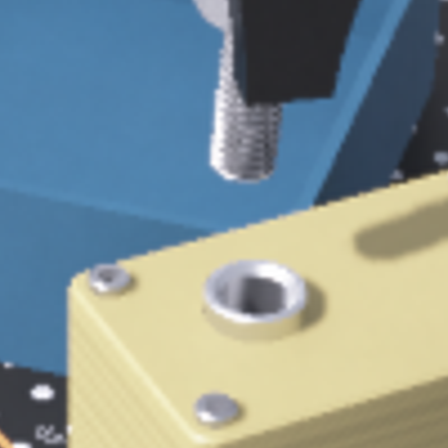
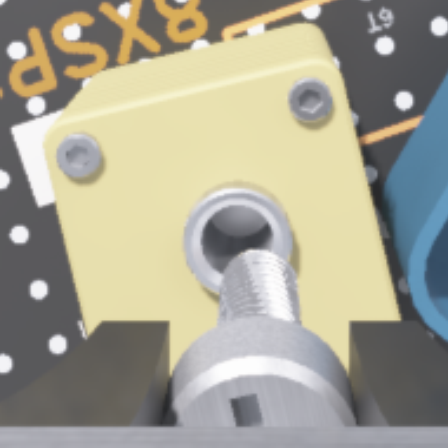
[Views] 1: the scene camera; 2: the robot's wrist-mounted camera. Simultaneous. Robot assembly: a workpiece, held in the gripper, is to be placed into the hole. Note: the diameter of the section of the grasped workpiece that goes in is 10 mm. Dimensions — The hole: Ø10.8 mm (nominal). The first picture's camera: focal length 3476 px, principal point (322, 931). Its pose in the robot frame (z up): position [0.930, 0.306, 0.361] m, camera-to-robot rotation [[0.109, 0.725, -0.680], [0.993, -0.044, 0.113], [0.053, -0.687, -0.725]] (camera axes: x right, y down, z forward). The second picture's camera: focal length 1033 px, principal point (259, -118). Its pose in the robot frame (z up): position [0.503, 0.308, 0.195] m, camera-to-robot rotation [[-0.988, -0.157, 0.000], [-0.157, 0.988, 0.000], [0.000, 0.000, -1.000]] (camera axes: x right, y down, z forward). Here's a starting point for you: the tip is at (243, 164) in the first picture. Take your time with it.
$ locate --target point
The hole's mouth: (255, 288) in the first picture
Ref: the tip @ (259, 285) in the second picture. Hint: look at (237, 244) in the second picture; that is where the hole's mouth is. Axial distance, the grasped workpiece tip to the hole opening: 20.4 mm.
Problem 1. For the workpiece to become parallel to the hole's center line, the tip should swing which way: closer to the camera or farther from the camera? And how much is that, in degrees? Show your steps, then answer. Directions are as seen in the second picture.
If it were straight, the workpiece would be seen about 21° from end-on
It's seen about 25° from end-on
Its rear end leans 25 - 21 = 4° farther from the camera, so its tip points closer to the camera
Answer: Farther, 4°

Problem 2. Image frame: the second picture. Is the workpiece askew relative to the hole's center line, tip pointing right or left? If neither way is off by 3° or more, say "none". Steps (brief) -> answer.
Tip at (259, 285)
20 mm back along its center line: (259, 371)
If it were straight, that would be at (258, 359)
The difference has a component of 0.7 px right
At about 9.4 px/mm, that's 0.7 / 9.4 = 0.1 mm
Its rear end leans asin(0.1 / 20) = 0° that way
Answer: none

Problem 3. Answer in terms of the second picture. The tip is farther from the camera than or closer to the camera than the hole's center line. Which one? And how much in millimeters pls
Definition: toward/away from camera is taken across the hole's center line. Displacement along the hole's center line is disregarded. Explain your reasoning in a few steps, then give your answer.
The second picture: tip at (259, 285), hole at (237, 244)
The first picture: tip at (243, 164), hole at (255, 288)
Let g be the gap along the axis, d the offset away from the second picture's camera, and s the offset to the right in the second picture
s ≈ 3.1 mm
In the second picture it looks 4.8 mm out along the axis: 0.33 g + 0.94 d - 0.03 s = 4.8
In the first picture it looks 18.0 mm out along the axis: 0.81 g + 0.15 d + 0.57 s = 18.0
Solving: g = 20.4 mm, d = -2.0 mm
Answer: Closer, 2.0 mm

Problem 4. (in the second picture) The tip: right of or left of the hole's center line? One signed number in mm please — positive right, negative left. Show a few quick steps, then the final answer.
Tip at (259, 285), hole at (237, 244)
Gap along the axis ≈ 20.4 mm
Pushed straight in, it lands at (259, 230)
Its miss has a component of 21.4 px right
Scale that way ≈ 6.87 px/mm
Offset = 21.4 / 6.87 = 3.1 mm
Answer: 3.1
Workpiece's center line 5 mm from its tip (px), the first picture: (246, 135)
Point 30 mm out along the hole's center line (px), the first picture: (263, 120)
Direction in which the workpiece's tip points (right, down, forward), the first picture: [-0.12, 0.70, 0.71]
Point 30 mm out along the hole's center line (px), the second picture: (231, 334)
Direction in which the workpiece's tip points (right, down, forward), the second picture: [0.00, -0.07, 1.00]
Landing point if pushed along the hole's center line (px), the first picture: (238, 278)

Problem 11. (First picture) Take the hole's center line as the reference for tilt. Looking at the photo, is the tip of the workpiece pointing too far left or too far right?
It's pointing too far left.

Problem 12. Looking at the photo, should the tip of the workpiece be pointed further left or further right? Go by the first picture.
It should be pointed further right.
